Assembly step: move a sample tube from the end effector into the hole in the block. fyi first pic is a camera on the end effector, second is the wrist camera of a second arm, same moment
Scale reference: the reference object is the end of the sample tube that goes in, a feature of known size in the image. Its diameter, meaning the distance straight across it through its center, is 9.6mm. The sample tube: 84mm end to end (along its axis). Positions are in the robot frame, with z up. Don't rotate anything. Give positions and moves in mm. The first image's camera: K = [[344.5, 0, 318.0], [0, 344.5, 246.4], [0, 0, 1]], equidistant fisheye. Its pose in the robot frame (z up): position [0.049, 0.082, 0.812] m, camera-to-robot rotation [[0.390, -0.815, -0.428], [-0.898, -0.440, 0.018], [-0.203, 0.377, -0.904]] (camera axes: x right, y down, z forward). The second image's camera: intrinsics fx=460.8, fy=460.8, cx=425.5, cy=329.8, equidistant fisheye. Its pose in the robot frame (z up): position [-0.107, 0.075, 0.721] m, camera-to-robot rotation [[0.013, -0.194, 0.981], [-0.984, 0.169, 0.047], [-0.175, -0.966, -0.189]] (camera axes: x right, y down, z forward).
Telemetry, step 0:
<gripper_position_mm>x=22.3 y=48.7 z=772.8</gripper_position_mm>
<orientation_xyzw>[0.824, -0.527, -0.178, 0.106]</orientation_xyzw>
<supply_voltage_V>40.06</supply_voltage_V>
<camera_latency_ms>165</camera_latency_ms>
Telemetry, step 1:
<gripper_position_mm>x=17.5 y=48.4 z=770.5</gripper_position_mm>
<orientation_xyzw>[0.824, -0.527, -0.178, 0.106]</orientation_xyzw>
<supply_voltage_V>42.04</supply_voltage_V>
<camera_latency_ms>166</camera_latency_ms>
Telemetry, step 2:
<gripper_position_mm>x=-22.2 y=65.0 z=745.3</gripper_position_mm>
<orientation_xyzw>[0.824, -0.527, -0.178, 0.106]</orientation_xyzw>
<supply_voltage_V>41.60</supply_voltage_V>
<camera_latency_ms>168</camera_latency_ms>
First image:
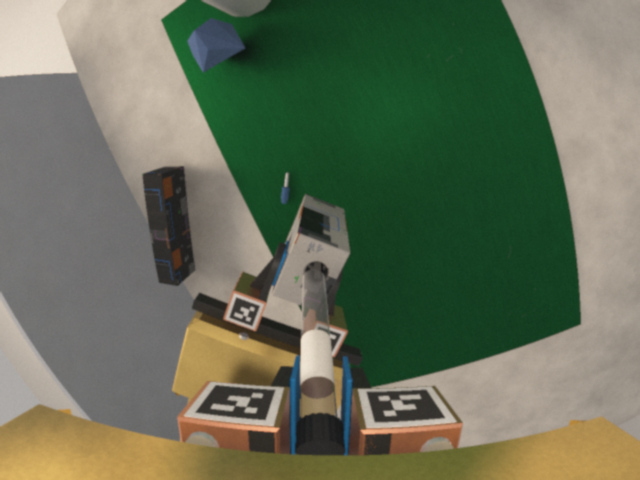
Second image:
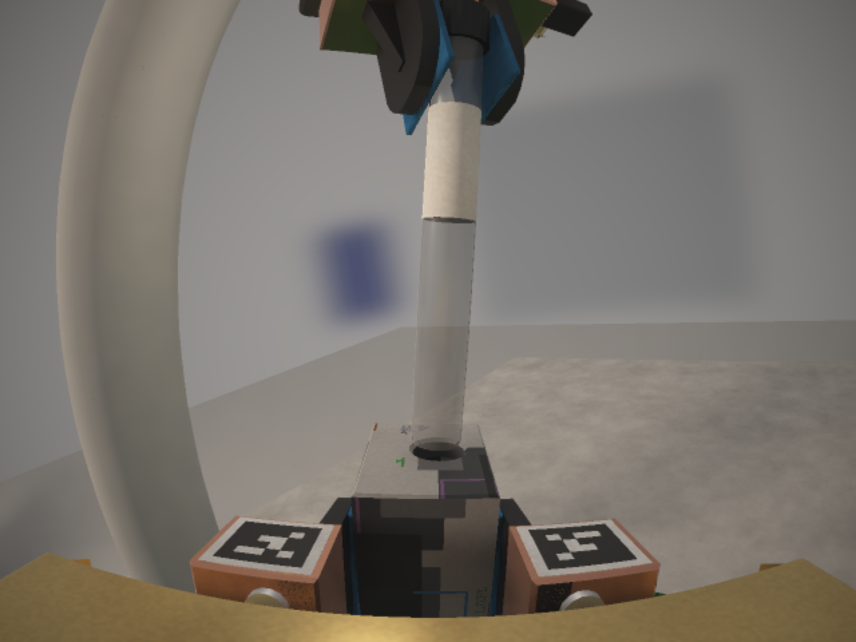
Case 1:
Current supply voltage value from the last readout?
41.60 V
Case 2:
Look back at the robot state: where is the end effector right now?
x=-22.2 y=65.0 z=745.3
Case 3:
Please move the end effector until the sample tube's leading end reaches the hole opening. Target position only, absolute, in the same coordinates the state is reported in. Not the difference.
x=-20.5 y=64.8 z=743.0
